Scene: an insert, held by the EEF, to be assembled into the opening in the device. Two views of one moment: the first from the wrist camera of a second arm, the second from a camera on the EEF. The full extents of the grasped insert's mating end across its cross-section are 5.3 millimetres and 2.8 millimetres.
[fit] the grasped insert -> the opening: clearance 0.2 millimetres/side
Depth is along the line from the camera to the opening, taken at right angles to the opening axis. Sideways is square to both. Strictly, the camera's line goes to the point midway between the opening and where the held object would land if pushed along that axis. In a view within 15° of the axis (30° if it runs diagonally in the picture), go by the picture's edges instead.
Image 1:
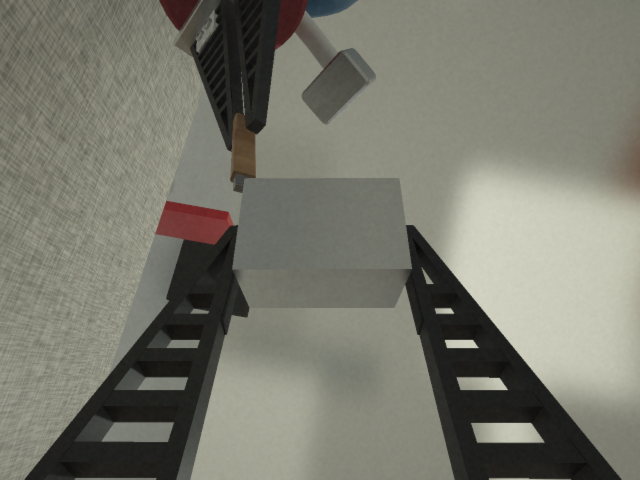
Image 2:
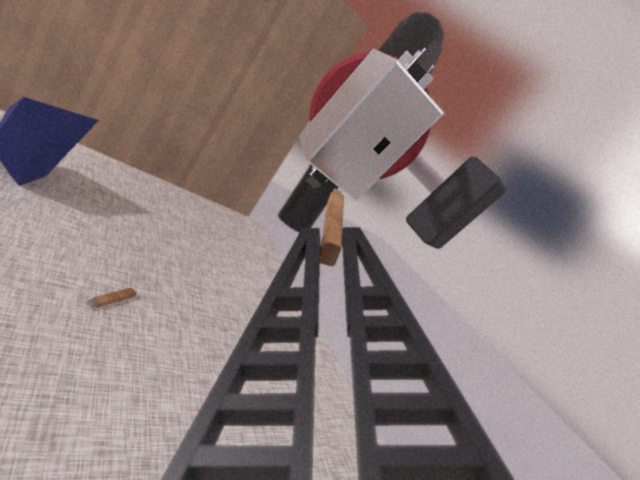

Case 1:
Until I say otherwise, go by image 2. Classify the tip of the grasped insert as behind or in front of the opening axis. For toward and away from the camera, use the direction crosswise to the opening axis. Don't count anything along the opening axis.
behind
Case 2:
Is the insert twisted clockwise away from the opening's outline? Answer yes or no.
No
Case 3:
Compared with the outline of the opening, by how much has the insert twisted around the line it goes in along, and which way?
Anticlockwise, 26°.
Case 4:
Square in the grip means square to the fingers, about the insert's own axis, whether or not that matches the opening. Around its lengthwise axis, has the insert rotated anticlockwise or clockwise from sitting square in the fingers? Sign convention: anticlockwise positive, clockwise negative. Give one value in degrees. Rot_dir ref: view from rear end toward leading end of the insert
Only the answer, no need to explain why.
-18
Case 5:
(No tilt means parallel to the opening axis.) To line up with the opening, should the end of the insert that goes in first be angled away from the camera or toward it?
toward
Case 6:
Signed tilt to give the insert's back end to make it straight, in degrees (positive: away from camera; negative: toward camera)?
+8°
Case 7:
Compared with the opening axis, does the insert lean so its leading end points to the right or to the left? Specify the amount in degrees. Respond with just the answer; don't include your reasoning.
10 degrees right
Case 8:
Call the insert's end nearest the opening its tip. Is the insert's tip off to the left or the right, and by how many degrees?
The right, 10°
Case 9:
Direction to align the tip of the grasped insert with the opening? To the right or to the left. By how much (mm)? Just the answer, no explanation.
22.5 mm right
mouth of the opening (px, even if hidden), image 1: (320, 195)
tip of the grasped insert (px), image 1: (242, 189)
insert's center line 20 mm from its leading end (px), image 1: (243, 150)
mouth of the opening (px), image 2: (381, 145)
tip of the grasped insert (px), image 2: (335, 196)
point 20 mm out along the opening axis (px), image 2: (399, 167)
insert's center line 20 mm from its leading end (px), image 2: (333, 222)
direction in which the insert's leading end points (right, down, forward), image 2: [0.08, -0.52, 0.85]
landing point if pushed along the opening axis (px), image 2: (334, 192)
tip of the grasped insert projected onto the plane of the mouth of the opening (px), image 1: (241, 196)
